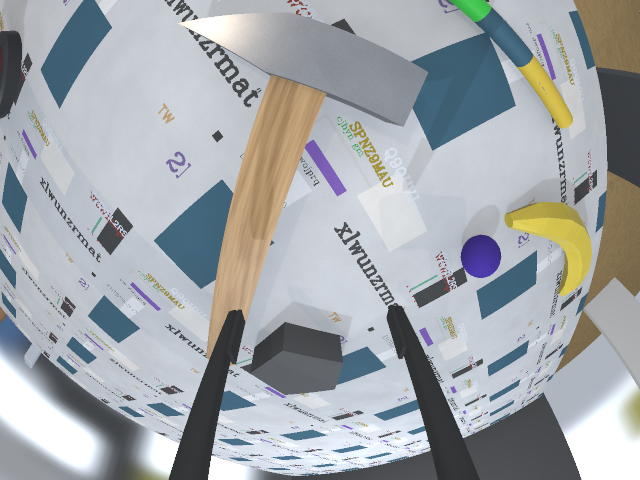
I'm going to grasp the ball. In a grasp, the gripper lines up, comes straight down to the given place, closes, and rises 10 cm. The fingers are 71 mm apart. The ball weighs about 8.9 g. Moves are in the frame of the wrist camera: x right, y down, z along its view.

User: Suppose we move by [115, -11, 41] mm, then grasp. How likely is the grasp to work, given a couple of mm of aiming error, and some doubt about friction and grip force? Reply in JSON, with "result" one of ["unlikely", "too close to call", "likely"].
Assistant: {"result": "too close to call"}

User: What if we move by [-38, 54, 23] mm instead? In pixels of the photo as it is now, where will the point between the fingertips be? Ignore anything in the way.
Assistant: [257, 381]

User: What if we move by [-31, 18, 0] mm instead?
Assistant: [254, 346]

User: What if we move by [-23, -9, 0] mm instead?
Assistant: [268, 296]
